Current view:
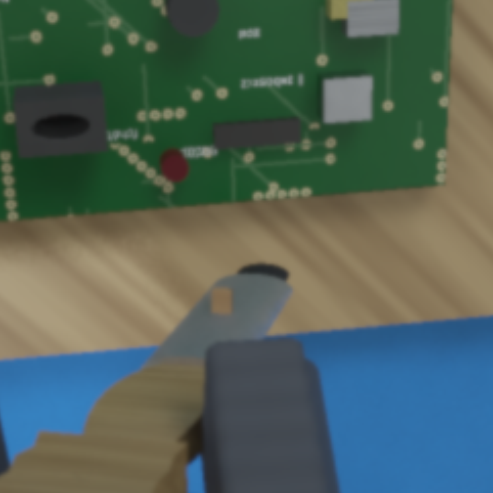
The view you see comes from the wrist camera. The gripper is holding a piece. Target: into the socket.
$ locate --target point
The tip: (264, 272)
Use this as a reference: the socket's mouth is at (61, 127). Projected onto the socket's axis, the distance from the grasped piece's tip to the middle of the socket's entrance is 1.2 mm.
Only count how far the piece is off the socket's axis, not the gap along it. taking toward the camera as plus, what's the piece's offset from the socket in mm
-24.2 mm

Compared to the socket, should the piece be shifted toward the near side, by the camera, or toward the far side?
Toward the near side, 24.2 mm.

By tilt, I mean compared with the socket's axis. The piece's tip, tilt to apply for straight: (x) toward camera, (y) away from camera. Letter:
x

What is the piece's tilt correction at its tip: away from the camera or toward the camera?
The tip needs 11.7° toward the camera.
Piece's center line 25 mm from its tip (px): (218, 334)
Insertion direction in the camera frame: [-0.11, -0.43, 0.90]
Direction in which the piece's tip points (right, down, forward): [0.25, -0.32, 0.91]
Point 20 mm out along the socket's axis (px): (64, 177)
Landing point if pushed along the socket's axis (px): (262, 269)
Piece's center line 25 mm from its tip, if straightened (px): (304, 359)
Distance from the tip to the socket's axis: 30.1 mm
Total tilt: 21.4°
